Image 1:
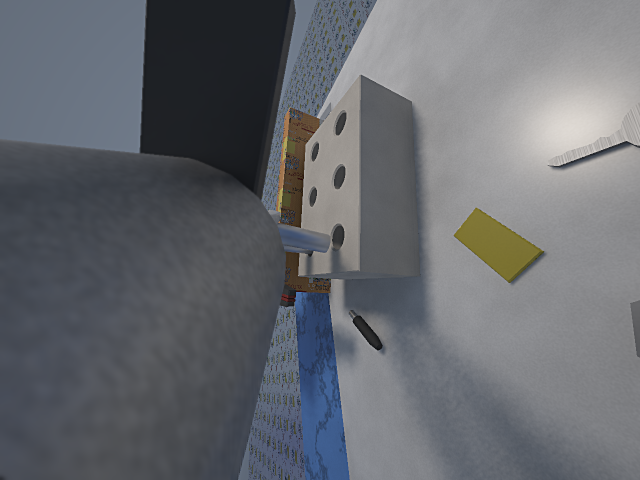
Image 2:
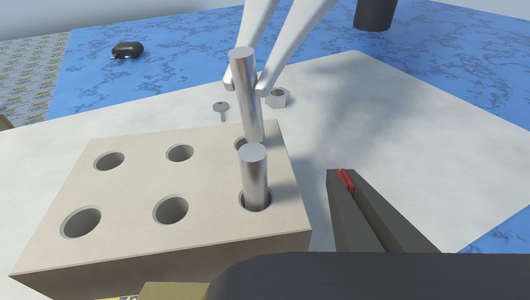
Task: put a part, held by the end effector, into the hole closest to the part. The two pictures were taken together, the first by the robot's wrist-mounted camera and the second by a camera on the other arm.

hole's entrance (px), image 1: [336, 237]
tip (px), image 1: [326, 243]
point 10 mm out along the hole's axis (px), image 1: [323, 235]
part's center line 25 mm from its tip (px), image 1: [290, 235]
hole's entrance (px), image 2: [248, 143]
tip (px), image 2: [255, 136]
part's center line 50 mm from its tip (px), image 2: [242, 62]
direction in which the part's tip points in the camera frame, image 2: [0.10, 0.69, 0.72]
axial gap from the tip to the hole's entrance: 7 mm
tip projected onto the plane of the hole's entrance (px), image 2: [255, 145]
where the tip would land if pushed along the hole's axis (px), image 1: [334, 244]
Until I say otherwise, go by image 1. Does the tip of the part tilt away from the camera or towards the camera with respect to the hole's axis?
towards
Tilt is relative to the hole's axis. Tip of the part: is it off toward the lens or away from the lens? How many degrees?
Toward the lens, 3.7°
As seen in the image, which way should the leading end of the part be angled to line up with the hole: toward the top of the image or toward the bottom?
top
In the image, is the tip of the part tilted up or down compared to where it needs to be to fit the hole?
down
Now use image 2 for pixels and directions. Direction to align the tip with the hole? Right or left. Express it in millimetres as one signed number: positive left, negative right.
5
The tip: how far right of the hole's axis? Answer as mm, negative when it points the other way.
5
